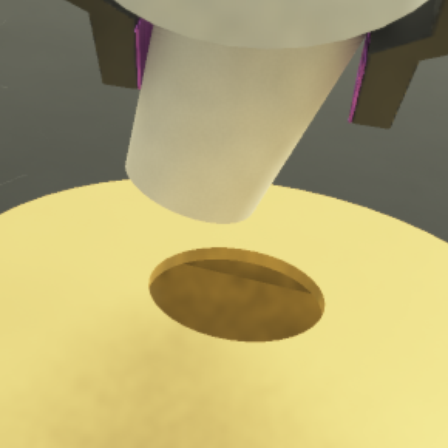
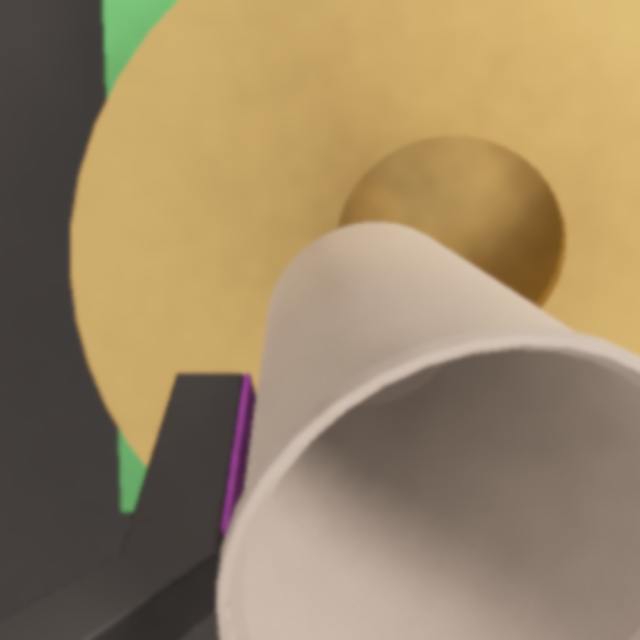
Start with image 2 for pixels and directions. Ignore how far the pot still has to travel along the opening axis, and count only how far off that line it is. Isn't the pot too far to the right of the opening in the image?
No
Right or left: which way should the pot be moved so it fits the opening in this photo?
right
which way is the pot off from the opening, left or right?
left
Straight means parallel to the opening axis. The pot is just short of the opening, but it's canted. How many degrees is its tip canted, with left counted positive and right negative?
+13.4°
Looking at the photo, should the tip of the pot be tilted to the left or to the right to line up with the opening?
To the right.
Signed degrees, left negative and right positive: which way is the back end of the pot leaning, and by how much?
+13.4°
